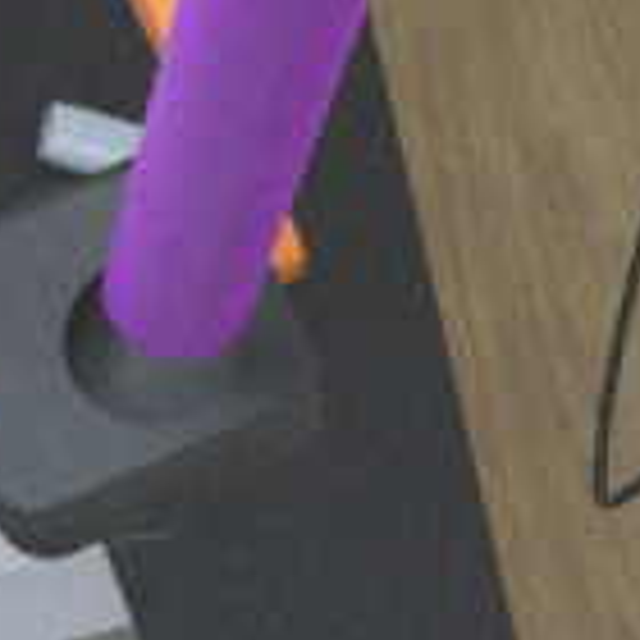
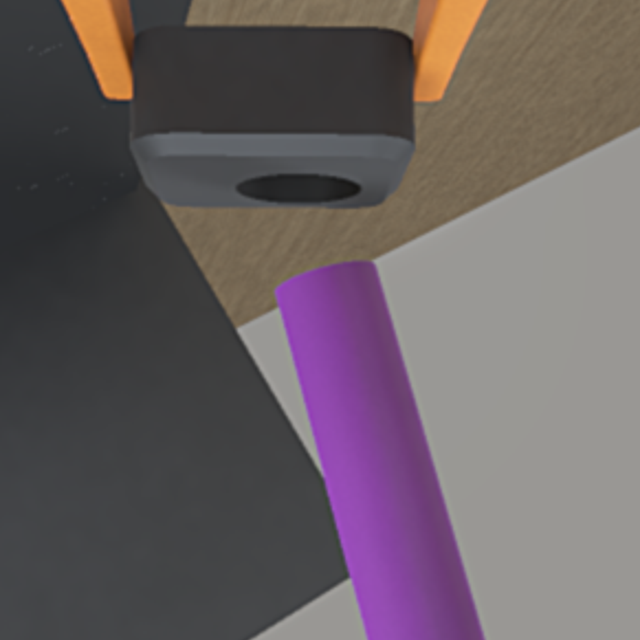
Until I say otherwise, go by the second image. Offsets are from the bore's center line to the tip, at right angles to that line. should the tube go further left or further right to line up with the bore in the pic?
further left

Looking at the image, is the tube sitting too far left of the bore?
No

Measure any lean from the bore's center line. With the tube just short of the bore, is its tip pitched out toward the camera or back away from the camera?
Back away from the camera

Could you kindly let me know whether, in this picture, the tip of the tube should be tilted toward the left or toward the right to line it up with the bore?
The tip should be tilted toward the right.

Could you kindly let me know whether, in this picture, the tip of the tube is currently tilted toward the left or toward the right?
The tip is tilted toward the left.
